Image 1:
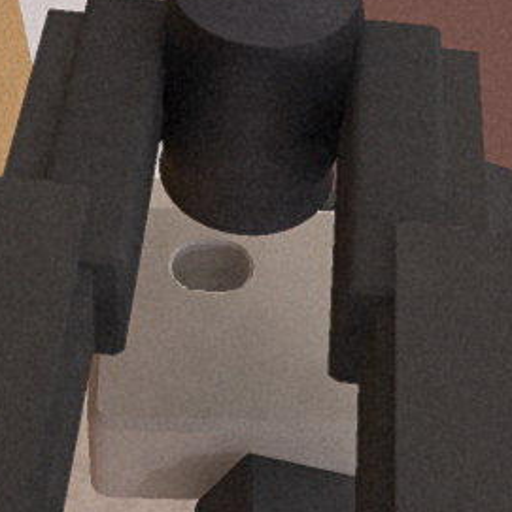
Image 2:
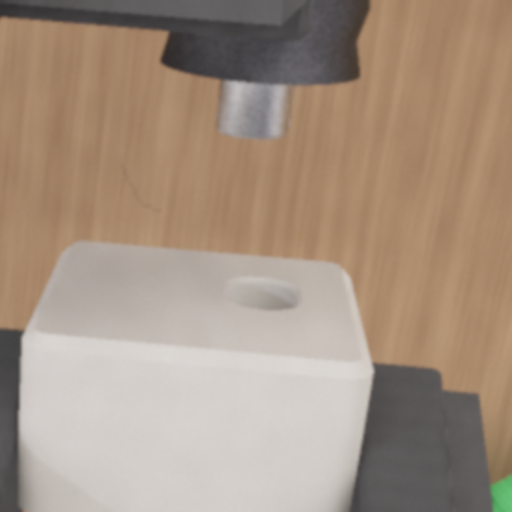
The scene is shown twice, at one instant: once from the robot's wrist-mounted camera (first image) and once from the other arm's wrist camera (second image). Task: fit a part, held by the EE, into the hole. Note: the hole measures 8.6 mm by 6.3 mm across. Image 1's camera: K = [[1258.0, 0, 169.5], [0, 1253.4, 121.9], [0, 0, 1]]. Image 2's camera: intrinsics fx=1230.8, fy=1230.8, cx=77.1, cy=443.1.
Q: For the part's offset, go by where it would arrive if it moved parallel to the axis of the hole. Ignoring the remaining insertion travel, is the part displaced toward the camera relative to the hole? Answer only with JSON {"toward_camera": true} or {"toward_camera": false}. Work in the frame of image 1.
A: {"toward_camera": true}
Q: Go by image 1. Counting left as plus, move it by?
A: 2.6 mm
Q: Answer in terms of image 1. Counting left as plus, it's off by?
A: -2.6 mm
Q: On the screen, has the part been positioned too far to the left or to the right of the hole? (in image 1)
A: It has been positioned too far to the right.
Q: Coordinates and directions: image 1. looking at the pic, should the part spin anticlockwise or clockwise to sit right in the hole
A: anticlockwise
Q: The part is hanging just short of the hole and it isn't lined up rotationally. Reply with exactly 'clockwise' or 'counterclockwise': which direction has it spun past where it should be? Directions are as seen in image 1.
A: clockwise
